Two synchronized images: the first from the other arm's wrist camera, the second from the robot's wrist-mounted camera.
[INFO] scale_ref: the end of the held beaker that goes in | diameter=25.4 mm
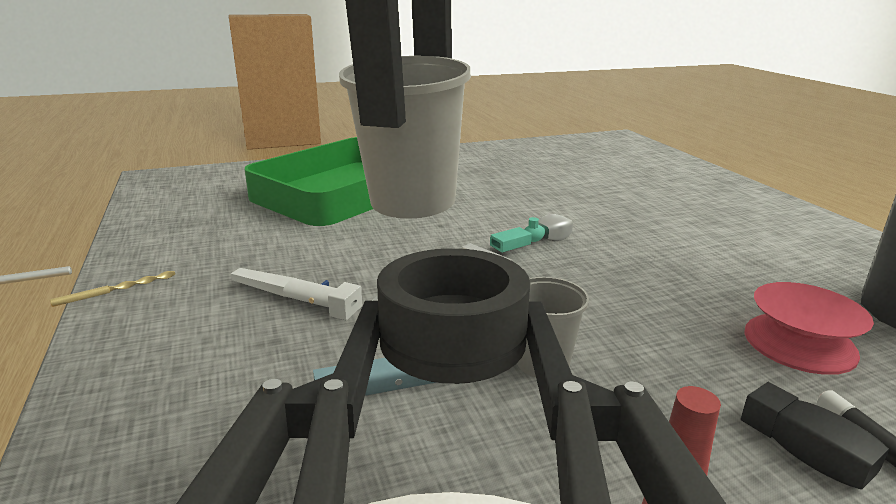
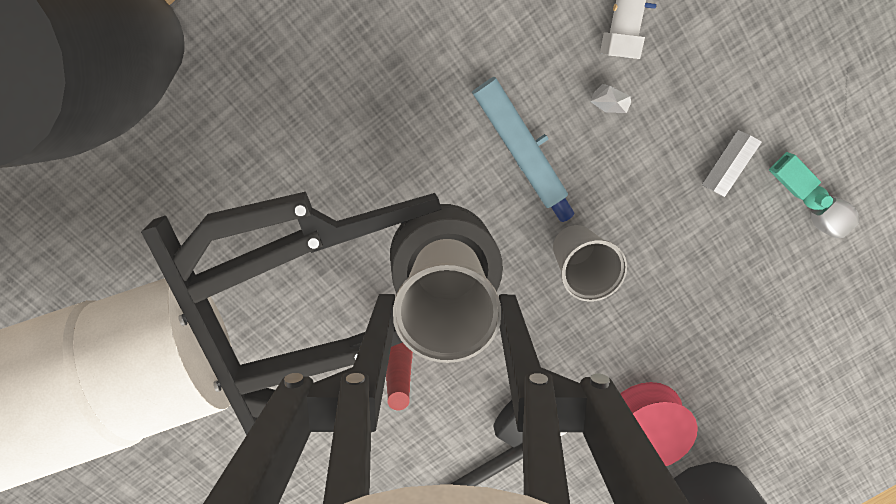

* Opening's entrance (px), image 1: (453, 277)
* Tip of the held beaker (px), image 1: (413, 199)
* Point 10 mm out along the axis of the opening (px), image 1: (453, 248)
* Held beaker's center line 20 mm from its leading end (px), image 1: (409, 135)
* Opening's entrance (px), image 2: (448, 272)
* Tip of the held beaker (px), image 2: (447, 270)
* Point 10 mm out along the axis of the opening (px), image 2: (451, 281)
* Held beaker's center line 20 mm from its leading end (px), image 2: (447, 292)
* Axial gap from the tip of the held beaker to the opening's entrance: 25.9 mm
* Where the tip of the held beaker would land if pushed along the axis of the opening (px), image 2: (439, 247)
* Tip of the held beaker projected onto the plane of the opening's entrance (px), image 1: (414, 277)

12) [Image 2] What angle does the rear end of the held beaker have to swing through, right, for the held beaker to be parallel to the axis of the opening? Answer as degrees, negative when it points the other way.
6.9

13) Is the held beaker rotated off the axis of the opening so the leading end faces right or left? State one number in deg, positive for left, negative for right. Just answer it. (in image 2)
-6.9

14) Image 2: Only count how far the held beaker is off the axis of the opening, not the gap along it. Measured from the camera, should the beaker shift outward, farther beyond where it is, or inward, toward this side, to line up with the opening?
Outward

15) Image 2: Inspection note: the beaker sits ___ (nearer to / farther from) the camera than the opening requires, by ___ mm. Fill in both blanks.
Nearer to, 12.4 mm

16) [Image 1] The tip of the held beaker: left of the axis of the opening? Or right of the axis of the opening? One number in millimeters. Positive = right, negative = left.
-12.4
